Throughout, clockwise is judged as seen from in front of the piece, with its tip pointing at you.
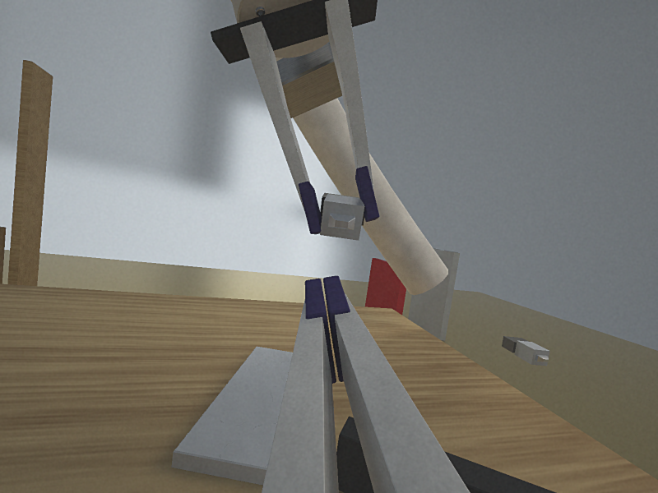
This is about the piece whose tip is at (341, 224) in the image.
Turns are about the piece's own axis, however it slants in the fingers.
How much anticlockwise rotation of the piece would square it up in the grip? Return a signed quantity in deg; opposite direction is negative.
22
